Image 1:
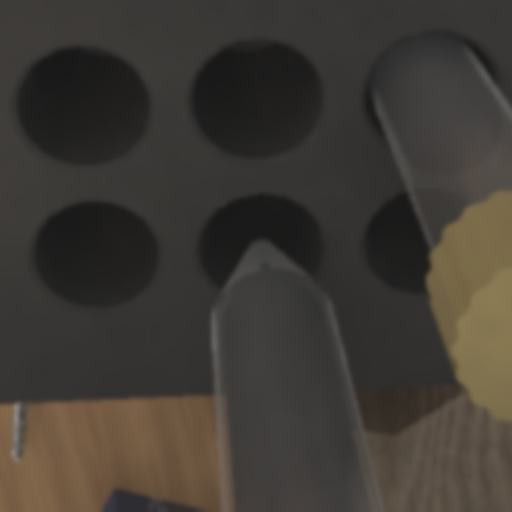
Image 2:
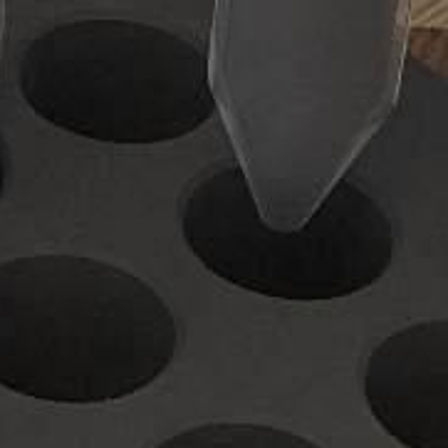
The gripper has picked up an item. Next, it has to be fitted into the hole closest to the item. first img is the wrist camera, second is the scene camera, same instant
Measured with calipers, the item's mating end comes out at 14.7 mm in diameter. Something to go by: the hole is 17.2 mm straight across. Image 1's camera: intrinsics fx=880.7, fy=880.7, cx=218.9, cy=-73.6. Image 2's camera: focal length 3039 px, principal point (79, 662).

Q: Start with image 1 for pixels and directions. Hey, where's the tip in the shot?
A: (261, 251)

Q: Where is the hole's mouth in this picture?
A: (261, 251)

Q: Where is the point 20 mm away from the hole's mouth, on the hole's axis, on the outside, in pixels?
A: (273, 363)

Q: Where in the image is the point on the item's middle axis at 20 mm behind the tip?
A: (279, 362)

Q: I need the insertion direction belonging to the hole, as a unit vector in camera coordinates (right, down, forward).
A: [-0.02, -0.29, 0.96]

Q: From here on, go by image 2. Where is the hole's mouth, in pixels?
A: (289, 224)

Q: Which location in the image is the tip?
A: (283, 216)

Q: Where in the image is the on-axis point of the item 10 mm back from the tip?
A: (298, 115)

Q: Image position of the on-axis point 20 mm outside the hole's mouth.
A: (327, 19)

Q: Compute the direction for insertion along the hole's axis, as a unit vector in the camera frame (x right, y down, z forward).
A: [-0.09, 0.67, 0.74]

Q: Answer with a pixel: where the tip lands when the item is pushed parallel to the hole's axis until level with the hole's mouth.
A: (281, 228)

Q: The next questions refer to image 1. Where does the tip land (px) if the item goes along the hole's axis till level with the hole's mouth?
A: (260, 246)

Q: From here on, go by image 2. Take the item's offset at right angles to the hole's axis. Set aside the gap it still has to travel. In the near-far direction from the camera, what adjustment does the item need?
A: Move it farther from the camera.

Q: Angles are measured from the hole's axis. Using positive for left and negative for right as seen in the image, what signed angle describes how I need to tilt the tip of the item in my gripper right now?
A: 2°

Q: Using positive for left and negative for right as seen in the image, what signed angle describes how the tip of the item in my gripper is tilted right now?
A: -2°

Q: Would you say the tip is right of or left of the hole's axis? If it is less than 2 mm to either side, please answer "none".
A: none

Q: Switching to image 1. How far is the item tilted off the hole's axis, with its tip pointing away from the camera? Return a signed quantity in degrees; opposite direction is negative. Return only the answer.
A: 1
